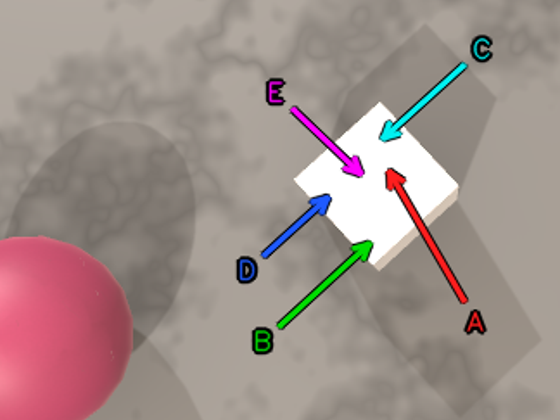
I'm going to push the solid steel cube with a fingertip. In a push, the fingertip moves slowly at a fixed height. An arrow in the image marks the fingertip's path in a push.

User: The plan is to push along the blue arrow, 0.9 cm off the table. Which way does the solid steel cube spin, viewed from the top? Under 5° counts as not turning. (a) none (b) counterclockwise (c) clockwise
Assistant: c
